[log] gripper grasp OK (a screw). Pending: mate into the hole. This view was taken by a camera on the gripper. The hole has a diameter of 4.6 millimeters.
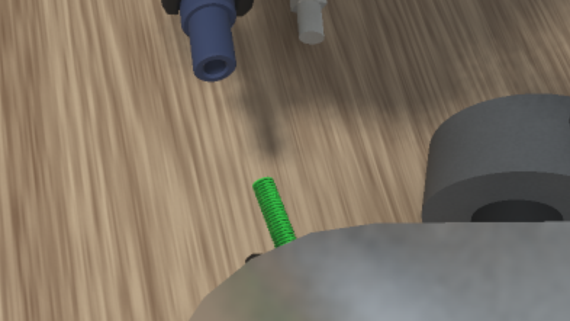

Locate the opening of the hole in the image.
[214, 69]

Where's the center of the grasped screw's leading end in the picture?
[262, 182]

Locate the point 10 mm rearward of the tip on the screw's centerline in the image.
[281, 230]

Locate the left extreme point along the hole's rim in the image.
[203, 71]

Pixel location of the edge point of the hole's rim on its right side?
[226, 66]

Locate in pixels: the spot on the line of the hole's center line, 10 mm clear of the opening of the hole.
[219, 108]

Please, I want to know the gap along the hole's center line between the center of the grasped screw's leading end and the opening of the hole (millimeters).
28.4 mm

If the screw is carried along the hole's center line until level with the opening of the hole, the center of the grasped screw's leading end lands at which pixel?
[243, 60]

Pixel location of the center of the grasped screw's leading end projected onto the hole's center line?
[230, 189]

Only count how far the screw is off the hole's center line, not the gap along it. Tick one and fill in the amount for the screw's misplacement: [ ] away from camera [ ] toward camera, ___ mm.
Toward camera, 0.8 mm

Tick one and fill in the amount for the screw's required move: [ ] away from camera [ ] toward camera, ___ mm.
Away from camera, 0.8 mm

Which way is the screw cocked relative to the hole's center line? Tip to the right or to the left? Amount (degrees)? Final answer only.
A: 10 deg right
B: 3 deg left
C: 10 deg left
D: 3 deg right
C

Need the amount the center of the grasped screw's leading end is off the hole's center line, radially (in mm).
5.8 mm
